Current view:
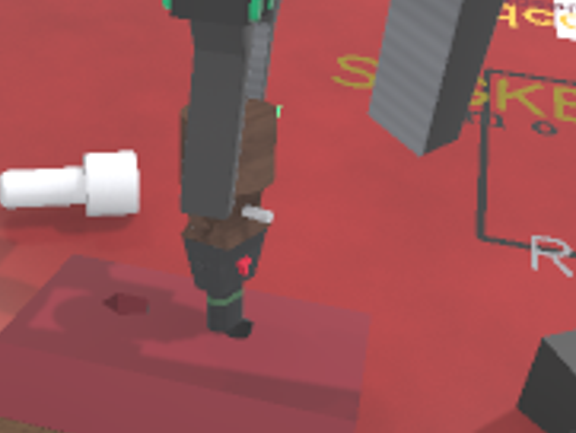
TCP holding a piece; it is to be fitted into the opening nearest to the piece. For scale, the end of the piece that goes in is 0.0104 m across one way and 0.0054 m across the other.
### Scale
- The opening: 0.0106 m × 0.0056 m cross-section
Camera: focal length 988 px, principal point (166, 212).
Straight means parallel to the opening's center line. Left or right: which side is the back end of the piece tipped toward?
Left
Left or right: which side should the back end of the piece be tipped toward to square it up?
Right
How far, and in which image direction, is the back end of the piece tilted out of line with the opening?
6° to the left
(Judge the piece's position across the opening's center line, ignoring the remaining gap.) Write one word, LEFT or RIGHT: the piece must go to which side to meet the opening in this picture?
RIGHT
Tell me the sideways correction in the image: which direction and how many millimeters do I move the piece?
Right, 3 mm
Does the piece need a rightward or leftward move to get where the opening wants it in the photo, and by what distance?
Rightward, 3 mm
